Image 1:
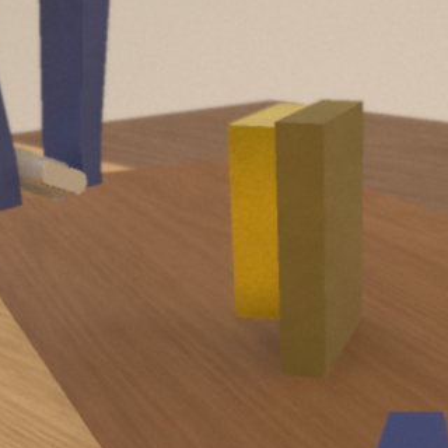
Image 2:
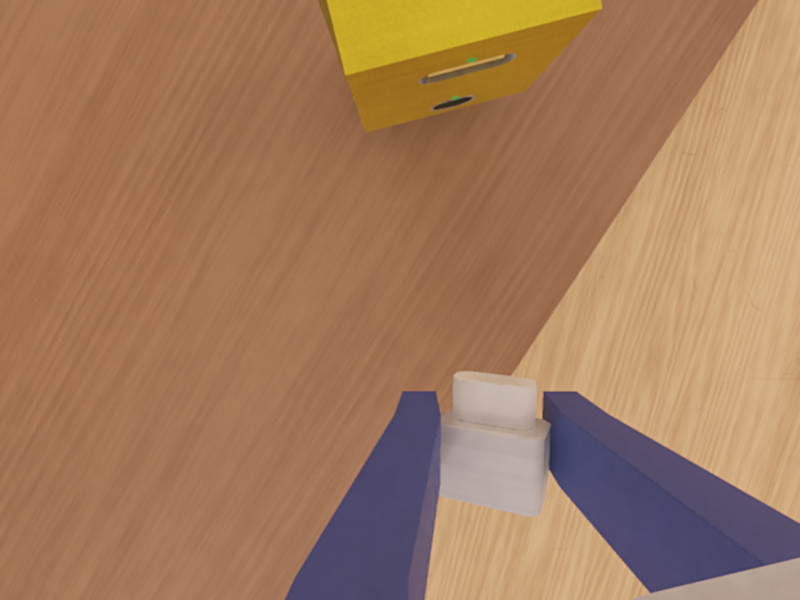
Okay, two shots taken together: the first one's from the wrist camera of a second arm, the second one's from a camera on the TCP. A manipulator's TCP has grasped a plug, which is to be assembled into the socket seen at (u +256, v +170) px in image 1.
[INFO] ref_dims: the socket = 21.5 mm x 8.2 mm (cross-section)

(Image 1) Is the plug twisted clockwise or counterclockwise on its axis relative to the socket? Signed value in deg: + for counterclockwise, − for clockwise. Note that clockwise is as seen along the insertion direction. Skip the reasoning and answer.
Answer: +24

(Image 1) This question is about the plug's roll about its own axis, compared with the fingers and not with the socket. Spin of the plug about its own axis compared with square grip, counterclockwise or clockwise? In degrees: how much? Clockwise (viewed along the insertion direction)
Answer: 24° counterclockwise

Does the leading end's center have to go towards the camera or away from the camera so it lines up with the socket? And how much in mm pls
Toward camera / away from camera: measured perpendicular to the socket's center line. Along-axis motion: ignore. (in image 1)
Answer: 10.0 mm towards

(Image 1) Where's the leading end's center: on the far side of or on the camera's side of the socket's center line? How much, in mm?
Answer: 10.0 mm to the far side

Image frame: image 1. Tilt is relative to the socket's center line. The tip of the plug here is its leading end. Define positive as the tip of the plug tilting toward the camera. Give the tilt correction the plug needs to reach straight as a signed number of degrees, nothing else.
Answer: -14

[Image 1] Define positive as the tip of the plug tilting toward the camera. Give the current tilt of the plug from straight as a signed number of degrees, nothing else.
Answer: 14

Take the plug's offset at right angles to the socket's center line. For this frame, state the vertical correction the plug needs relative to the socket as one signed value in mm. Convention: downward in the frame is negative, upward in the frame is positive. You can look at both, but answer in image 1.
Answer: +6.2 mm

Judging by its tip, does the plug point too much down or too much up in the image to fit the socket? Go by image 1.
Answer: down

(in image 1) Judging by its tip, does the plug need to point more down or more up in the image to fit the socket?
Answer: up
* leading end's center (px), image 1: (65,178)
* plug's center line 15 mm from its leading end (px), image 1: (33,174)
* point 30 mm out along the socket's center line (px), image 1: (167,165)
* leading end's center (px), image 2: (494,378)
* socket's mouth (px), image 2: (467,69)
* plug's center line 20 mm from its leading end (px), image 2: (492,453)
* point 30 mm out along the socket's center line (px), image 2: (496,205)
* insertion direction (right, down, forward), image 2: [-0.24, -0.96, -0.13]
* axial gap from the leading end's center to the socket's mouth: 72.0 mm
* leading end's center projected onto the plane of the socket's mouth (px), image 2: (427,89)
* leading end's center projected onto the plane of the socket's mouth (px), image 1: (265,189)

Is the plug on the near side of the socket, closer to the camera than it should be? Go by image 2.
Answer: No

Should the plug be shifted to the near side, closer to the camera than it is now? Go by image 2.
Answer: Yes

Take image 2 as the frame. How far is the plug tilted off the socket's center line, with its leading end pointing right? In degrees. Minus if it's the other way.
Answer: +14

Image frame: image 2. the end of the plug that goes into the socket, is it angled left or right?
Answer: right
